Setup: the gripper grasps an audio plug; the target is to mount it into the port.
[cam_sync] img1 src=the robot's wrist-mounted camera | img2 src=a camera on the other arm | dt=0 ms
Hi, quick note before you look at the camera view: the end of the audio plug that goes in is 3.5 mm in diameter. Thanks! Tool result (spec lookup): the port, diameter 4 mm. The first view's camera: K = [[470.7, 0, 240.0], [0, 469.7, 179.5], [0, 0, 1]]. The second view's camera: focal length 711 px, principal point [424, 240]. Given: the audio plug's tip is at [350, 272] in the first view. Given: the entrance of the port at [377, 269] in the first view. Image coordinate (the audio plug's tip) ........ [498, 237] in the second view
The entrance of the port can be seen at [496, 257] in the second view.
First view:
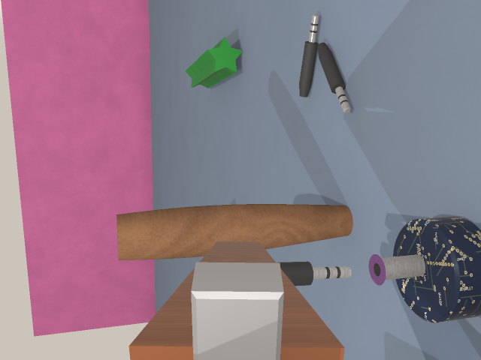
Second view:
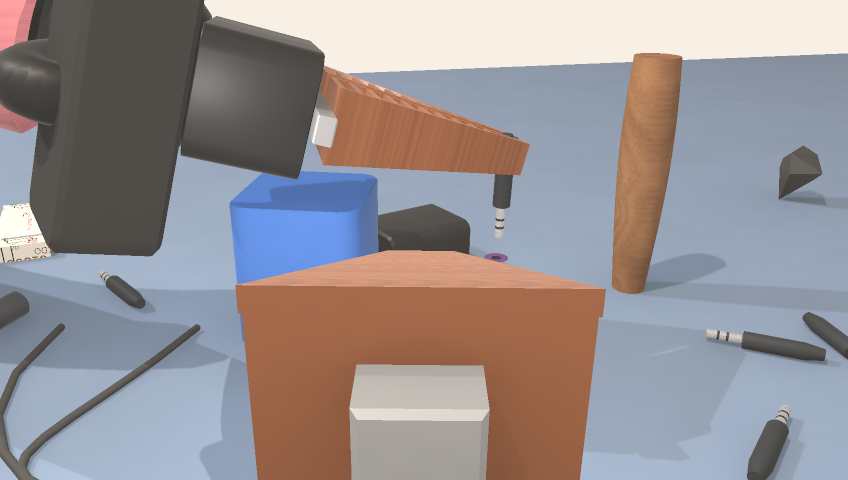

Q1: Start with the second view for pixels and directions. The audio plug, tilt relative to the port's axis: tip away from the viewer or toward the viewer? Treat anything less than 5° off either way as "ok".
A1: ok
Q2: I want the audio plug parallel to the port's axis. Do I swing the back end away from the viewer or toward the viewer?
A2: Away
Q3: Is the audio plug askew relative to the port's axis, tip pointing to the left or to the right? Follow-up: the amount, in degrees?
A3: Left, 2°
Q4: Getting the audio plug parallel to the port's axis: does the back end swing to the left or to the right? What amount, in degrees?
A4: Left, 2°
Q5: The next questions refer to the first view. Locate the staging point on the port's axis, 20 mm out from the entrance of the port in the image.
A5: [318, 276]
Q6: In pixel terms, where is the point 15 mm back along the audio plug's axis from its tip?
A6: [305, 273]
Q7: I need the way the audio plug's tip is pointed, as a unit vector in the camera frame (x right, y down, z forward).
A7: [0.96, 0.03, 0.29]
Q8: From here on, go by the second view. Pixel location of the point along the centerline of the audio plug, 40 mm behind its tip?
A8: [506, 142]
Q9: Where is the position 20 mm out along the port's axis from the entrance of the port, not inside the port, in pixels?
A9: [498, 211]
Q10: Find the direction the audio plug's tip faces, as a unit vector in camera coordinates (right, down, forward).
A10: [-0.03, 0.90, 0.44]
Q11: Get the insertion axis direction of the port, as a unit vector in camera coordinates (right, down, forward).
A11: [-0.01, 0.93, 0.37]
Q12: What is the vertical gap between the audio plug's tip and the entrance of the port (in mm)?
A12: 9 mm
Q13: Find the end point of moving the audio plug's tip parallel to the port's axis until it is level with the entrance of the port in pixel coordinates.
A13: [497, 257]
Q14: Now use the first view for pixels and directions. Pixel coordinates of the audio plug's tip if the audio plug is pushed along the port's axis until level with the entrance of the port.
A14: [376, 269]
